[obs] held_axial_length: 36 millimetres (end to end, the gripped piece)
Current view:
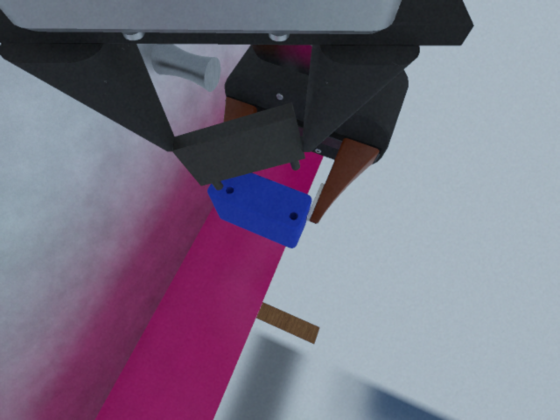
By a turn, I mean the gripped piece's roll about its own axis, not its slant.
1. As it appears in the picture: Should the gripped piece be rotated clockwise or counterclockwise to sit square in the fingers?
clockwise
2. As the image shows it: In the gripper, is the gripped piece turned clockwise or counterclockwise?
counterclockwise
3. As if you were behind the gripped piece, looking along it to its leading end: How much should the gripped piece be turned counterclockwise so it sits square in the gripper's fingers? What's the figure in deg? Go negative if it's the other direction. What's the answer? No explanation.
-8
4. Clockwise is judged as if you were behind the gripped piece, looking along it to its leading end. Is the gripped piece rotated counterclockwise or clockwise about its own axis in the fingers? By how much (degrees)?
counterclockwise, 8°
